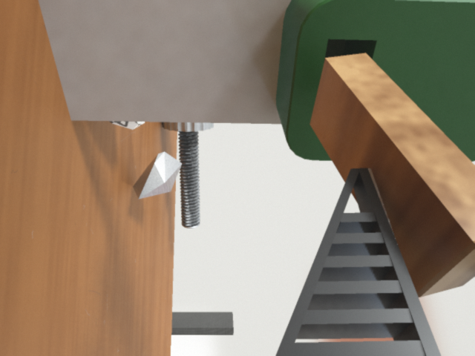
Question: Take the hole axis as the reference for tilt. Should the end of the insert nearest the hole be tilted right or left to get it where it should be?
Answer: right

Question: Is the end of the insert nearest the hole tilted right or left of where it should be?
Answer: left

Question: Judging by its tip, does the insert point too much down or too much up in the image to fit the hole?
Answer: up

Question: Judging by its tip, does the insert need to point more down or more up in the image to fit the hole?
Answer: down

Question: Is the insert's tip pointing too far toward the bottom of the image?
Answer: No

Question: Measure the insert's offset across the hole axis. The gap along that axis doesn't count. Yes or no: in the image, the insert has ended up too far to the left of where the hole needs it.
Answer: Yes

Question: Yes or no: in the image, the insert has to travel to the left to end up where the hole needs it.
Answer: No

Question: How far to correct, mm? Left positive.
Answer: -5.4 mm

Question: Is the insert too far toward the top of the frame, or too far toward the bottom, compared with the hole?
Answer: Too far toward the top

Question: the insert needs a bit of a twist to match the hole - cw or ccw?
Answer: cw

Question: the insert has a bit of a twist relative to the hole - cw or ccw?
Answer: ccw

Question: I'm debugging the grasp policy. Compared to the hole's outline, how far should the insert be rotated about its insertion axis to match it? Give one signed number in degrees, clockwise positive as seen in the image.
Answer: 3°
